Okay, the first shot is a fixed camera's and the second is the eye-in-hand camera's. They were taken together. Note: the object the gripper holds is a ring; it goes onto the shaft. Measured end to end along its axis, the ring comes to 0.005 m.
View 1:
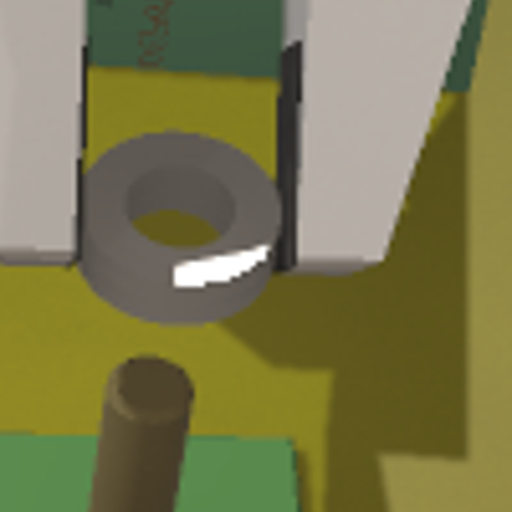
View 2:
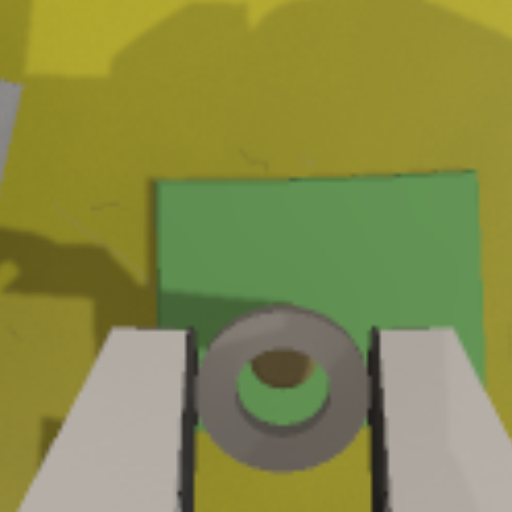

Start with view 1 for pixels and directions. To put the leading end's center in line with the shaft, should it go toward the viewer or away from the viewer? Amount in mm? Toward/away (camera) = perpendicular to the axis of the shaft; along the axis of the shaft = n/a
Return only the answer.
1 mm away
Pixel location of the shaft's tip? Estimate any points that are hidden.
[151, 384]
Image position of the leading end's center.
[172, 251]
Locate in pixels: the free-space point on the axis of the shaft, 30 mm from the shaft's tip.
[188, 139]
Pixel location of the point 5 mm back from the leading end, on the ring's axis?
[179, 210]
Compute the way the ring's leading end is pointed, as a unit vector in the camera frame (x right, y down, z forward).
[0.00, 0.62, 0.79]
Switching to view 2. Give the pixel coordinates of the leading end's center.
[283, 382]
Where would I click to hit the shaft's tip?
[283, 359]
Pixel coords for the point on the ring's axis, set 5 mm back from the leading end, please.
[282, 392]
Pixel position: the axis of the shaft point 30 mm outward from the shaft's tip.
[283, 414]
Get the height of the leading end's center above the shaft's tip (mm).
17
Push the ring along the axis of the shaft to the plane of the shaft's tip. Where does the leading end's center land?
[283, 354]
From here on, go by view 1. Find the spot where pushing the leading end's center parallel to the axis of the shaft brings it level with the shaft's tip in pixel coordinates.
[151, 389]
